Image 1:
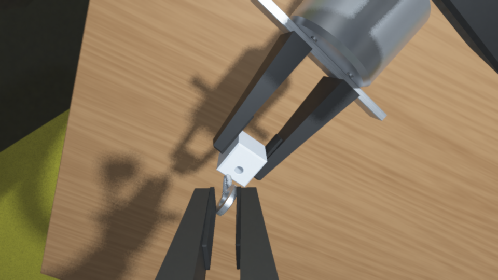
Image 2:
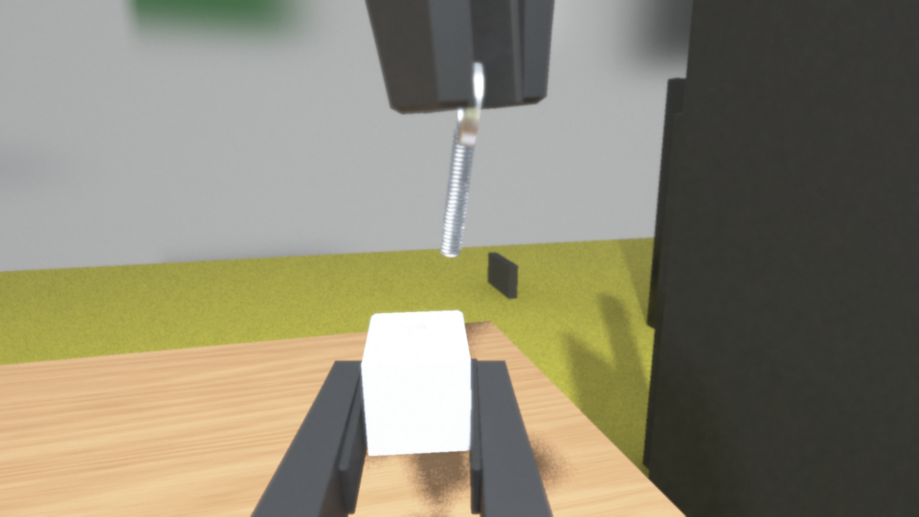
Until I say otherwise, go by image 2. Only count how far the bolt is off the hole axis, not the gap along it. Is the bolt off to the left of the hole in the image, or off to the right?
It's off to the right.

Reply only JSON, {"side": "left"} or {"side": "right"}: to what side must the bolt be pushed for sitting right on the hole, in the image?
{"side": "left"}

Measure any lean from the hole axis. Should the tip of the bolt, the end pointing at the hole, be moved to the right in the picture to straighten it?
Yes

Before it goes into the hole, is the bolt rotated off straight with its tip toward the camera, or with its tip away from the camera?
It's rotated with its tip away from the camera.

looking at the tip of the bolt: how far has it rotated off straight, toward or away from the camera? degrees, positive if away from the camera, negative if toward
+13°

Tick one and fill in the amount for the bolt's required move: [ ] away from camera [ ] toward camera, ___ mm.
Away from camera, 1 mm
